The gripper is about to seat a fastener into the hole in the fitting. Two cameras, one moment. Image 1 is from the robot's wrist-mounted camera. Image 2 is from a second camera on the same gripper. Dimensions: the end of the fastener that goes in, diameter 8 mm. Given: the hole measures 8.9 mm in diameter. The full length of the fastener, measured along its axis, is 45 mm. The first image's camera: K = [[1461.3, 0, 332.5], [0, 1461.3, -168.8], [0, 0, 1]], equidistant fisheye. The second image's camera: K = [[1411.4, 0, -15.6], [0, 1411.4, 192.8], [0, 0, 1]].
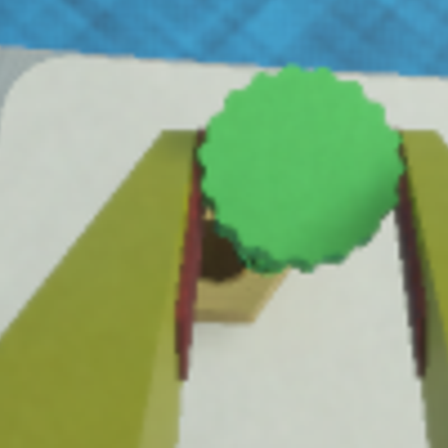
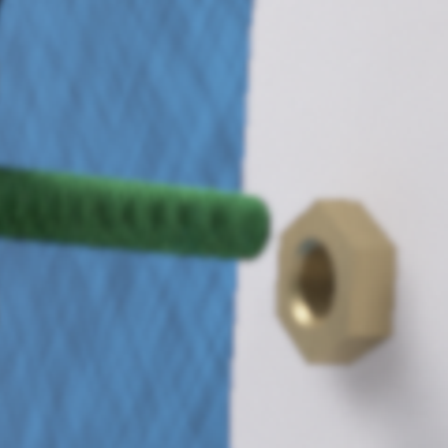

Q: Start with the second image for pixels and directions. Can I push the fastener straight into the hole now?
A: No. Tilt the fastener's tail end 3.5° down in the image and 9.8° away from the camera, pivoting on its tip. Shift the fastener 6.0 mm down in the image and 3.1 mm away from the camera. Then slide it straight in.

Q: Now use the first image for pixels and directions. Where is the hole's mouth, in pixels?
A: (217, 247)

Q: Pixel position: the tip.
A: (265, 244)

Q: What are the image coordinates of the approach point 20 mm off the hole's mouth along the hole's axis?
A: (214, 190)

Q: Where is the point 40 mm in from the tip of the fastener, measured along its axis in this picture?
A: (297, 174)

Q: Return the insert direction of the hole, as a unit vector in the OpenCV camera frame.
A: [-0.05, 0.58, 0.81]

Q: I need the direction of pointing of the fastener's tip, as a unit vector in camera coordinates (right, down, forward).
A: [-0.12, 0.44, 0.89]

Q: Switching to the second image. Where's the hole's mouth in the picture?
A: (311, 282)

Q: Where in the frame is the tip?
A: (252, 228)

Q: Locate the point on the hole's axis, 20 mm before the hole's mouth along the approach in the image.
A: (154, 280)

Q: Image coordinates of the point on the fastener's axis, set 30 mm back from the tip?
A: (19, 204)

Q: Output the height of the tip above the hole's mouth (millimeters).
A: 9.4 mm

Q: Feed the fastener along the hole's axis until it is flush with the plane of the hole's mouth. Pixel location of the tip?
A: (326, 230)

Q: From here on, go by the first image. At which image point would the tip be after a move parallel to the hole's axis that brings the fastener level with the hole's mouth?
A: (265, 269)
